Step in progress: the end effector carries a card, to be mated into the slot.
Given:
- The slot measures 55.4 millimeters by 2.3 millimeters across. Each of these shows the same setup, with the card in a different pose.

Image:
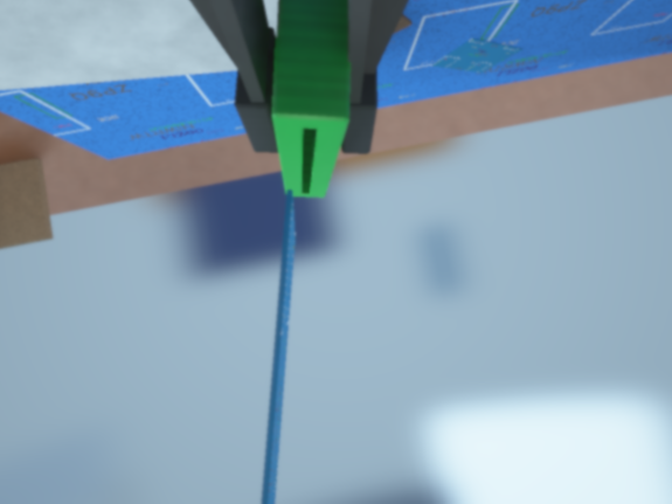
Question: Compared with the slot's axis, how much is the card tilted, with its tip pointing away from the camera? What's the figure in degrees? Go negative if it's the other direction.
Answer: 4
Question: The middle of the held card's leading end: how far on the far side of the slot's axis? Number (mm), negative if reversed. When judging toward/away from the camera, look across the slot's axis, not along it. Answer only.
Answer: -1.3
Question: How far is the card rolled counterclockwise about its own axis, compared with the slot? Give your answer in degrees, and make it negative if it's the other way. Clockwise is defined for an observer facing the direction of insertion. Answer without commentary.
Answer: 0
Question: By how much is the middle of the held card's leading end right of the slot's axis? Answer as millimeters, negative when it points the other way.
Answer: -2.9
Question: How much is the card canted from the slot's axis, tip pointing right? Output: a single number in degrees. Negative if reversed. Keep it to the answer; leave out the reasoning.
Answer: 2
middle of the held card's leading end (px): (292, 222)
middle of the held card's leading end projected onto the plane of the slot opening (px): (294, 168)

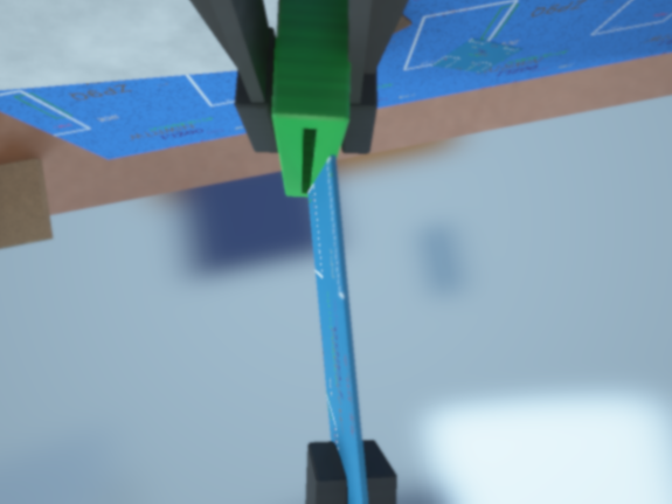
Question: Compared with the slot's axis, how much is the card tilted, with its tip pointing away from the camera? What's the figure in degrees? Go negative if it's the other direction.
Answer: -6
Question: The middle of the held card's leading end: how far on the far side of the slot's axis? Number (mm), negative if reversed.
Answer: -3.6
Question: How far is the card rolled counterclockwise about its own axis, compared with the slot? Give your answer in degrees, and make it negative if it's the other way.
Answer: -2
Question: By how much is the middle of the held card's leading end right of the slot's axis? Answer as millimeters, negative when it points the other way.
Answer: 2.4
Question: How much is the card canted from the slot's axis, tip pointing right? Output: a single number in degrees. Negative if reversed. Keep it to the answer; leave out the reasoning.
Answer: -7
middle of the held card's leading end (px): (317, 178)
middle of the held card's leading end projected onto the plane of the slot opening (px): (318, 167)

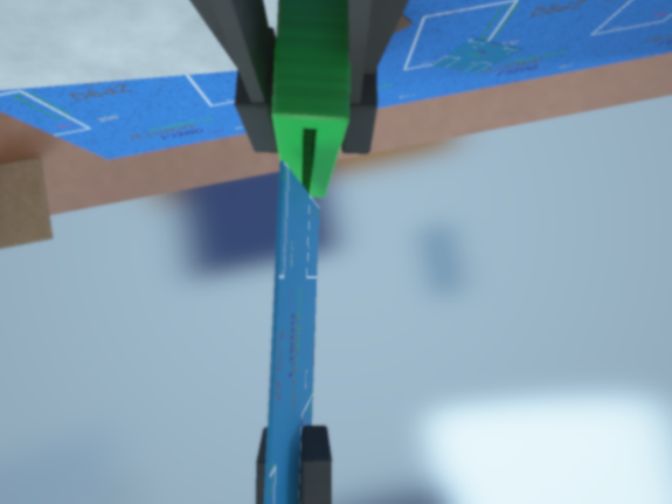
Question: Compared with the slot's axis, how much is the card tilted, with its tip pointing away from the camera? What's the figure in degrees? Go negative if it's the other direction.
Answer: 0
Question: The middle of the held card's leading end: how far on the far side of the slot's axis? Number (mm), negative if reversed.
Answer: 11.9
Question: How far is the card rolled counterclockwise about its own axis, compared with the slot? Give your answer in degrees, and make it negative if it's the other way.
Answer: 10
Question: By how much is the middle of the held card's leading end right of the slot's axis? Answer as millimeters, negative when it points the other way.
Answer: -0.5
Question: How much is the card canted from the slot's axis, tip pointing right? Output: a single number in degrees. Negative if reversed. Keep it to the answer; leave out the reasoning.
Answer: 0
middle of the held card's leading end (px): (304, 189)
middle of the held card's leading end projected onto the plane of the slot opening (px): (304, 182)

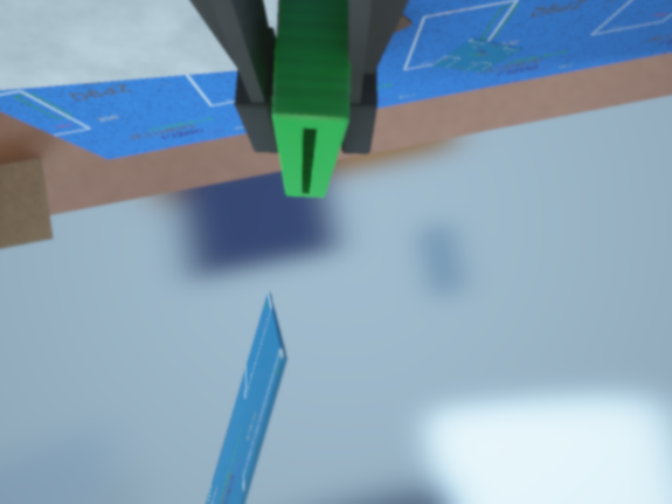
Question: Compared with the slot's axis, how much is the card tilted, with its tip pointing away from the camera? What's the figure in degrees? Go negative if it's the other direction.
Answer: -8
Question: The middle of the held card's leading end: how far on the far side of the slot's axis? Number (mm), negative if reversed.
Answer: 3.1
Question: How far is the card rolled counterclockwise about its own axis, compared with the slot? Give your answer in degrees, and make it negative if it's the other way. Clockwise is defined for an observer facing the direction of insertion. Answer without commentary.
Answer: -8
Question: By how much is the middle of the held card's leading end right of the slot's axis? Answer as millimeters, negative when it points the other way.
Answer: -5.8
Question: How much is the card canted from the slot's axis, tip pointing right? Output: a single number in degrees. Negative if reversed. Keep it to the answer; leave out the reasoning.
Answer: 14
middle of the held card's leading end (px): (275, 314)
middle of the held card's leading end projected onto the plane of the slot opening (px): (281, 172)

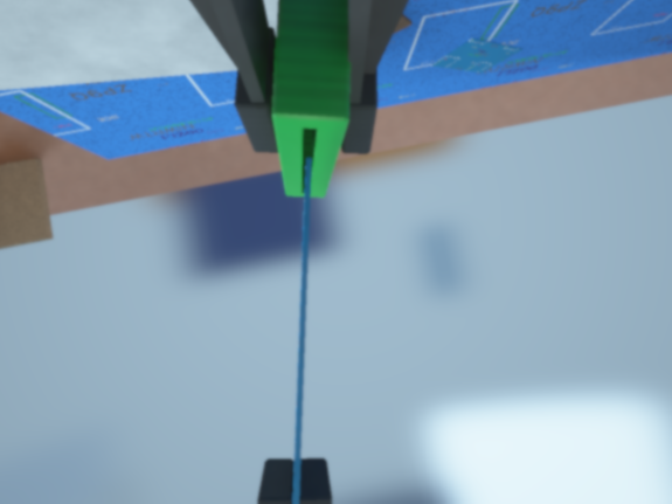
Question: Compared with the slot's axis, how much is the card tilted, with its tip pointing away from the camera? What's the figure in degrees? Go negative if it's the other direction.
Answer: 0
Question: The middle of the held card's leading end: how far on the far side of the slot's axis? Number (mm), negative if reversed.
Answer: 0.0
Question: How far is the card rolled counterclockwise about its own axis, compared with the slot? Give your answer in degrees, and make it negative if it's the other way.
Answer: 0
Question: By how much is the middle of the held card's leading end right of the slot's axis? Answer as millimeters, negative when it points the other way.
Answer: 0.0
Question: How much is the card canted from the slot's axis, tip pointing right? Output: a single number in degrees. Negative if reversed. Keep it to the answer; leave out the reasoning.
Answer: 0
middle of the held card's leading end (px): (306, 190)
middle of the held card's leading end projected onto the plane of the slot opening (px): (307, 170)

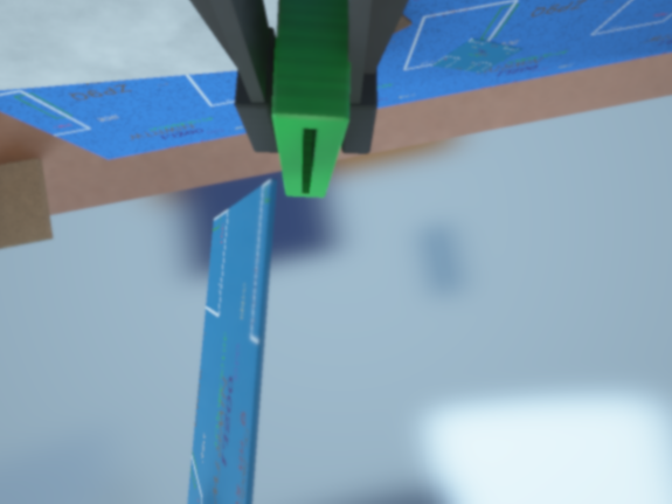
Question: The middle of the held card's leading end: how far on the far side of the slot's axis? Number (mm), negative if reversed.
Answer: -9.7
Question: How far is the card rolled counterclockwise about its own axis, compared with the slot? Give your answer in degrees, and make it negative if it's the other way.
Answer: -19
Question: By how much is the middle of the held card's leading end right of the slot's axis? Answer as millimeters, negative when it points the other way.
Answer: -14.3
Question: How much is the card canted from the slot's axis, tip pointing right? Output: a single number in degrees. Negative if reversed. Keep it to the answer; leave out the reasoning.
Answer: 2
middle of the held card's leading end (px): (236, 204)
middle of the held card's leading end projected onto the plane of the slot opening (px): (239, 154)

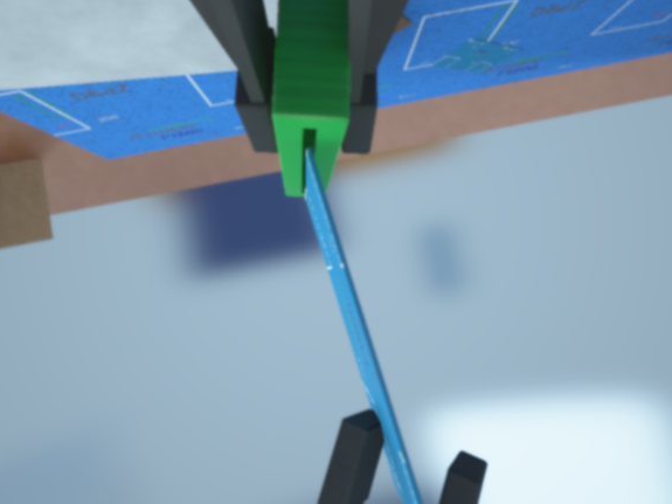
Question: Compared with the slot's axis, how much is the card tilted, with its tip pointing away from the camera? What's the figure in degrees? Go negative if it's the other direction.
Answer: 0
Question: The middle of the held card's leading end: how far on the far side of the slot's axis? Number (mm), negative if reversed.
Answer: 6.7
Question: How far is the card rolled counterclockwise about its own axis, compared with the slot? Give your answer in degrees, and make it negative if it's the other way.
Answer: 1
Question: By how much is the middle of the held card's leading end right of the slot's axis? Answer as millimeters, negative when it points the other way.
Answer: 0.1
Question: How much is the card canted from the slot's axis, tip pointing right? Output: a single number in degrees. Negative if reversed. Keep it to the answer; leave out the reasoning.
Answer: -19
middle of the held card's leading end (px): (307, 179)
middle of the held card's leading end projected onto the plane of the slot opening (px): (307, 177)

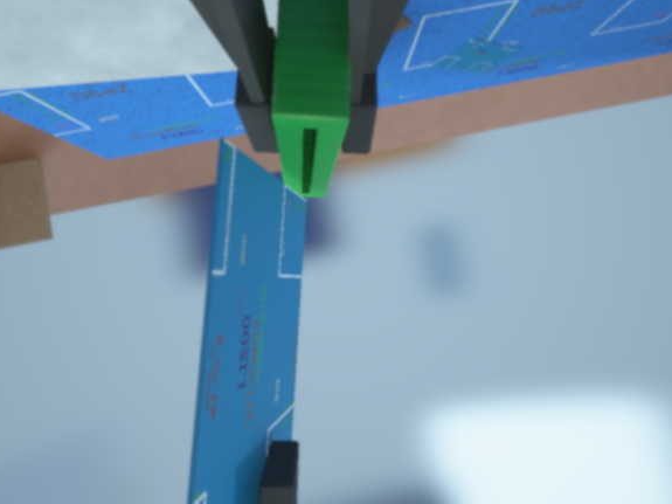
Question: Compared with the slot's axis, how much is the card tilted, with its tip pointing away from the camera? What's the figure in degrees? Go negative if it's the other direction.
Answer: 0
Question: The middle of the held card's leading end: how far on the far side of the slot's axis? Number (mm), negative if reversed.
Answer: 1.3
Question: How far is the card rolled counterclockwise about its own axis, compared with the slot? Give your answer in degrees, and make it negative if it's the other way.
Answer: 15
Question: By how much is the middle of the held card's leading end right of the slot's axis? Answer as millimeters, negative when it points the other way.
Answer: -7.2
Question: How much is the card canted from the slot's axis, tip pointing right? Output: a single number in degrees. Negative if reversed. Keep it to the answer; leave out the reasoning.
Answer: 1
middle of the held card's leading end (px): (274, 177)
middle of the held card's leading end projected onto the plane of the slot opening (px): (275, 170)
